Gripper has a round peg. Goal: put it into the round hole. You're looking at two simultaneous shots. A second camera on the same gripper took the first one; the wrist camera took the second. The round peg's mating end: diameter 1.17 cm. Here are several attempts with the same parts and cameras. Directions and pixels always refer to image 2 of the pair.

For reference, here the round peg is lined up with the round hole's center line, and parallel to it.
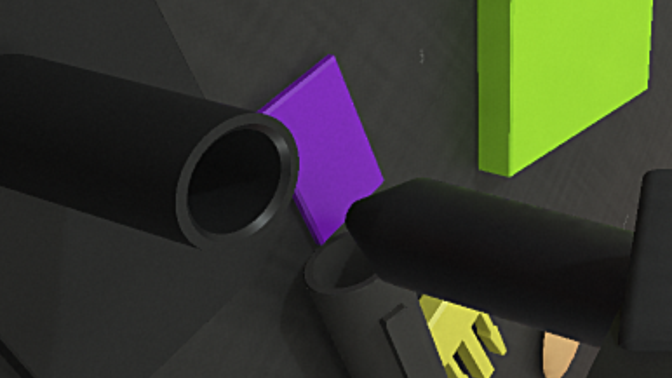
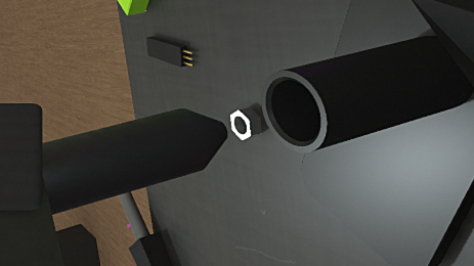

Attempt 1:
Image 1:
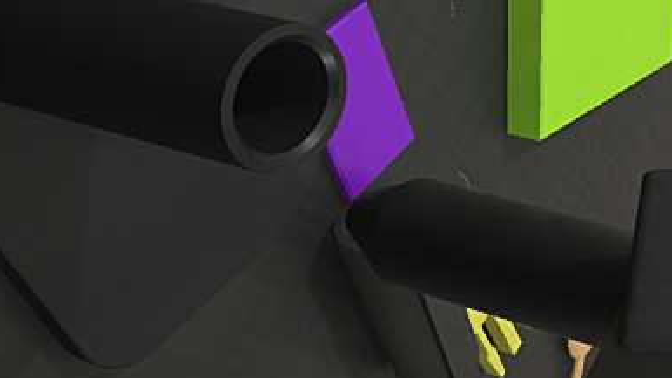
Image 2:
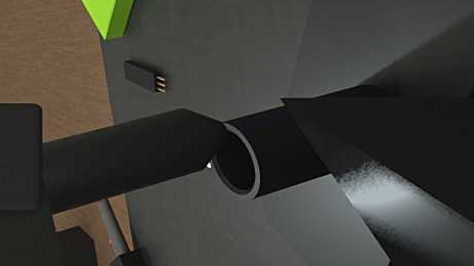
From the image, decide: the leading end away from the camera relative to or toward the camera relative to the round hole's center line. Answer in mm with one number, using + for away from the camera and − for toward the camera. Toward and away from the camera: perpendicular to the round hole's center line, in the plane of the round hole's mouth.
-11
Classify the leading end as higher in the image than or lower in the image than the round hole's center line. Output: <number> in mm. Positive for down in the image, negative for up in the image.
-6
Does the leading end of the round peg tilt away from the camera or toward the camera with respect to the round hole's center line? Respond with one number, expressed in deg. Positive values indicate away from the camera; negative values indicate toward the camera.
0.0
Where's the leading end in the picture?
(221, 130)
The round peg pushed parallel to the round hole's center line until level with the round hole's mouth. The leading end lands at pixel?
(252, 122)
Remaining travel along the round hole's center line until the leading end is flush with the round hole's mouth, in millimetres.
7 mm
